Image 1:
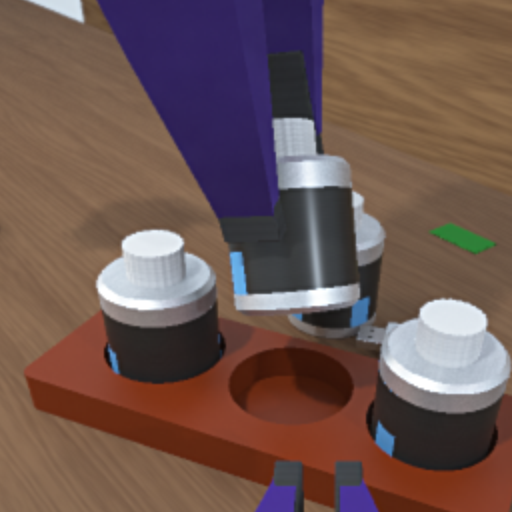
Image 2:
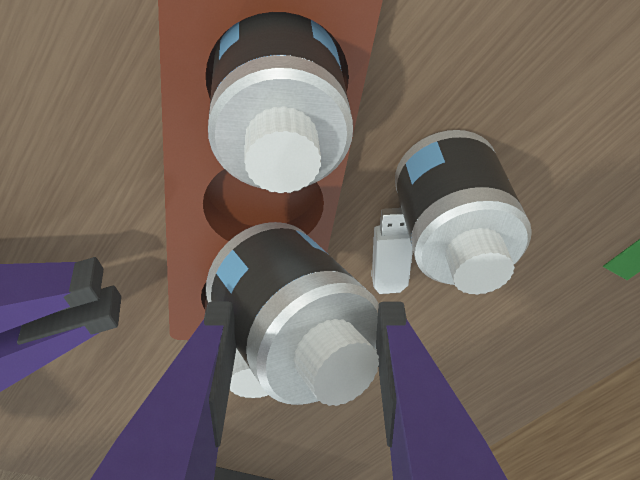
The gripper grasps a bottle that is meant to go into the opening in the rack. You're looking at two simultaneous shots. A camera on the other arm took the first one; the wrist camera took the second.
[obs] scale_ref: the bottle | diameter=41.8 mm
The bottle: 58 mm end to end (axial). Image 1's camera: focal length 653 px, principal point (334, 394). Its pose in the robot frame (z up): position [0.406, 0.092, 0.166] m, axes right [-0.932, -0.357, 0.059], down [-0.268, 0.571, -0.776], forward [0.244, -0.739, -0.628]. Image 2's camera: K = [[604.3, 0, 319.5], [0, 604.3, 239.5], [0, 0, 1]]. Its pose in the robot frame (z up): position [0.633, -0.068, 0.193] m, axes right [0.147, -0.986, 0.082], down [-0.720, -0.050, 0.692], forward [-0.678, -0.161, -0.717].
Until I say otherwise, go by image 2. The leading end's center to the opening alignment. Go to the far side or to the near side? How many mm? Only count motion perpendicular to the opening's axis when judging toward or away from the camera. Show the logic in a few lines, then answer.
Image 2: leading end at (261, 274), opening at (263, 206)
Image 1: leading end at (298, 308), opening at (291, 383)
Let g be the gap along the axis, d the offset away from image 2's camera, and s the offset to the right in image 2
s ≈ -1.3 mm
In image 2 it looks 23.6 mm out along the axis: 0.65 g + 0.76 d = 23.6
In image 1 it looks 25.2 mm out along the axis: 0.79 g - 0.18 d + 0.59 s = 25.2
Solving: g = 33.4 mm, d = 2.5 mm
=> 2.5 mm to the near side
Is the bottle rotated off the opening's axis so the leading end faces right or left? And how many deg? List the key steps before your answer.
Leading end at (261, 274)
50 mm back along its center line: (332, 357)
If it were straight, that would be at (264, 402)
The difference has a component of 68.4 px right
At about 3.49 px/mm, that's 68.4 / 3.49 = 19.6 mm
Its tail end leans asin(19.6 / 50) = 23° that way, so its leading end points left
=> 23° left
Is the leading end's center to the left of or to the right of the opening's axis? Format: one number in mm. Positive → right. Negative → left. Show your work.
Leading end at (261, 274), opening at (263, 206)
Gap along the axis ≈ 33.5 mm
Pushed straight in, it lands at (260, 211)
Its miss has a component of 3.3 px left
Scale that way ≈ 2.6 px/mm
Offset = 3.3 / 2.6 = 1.3 mm
=> -1.3
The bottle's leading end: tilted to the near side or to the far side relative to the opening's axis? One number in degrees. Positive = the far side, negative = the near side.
16
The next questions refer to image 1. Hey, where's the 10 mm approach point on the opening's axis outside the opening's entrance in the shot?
(292, 361)
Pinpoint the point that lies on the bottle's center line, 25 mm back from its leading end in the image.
(291, 232)
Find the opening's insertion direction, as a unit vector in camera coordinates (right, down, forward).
[-0.06, 0.78, 0.63]
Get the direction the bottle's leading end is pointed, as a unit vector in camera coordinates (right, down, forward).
[0.08, 0.97, 0.22]
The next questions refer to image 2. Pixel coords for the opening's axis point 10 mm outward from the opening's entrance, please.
(264, 224)
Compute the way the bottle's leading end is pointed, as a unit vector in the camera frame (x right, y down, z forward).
[-0.47, -0.42, 0.77]
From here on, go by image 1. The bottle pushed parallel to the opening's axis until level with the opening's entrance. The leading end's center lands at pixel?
(296, 386)
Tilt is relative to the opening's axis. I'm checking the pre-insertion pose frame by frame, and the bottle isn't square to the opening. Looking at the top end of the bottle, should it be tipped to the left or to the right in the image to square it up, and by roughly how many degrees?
To the right, about 7°
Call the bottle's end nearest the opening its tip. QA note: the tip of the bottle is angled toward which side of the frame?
Right
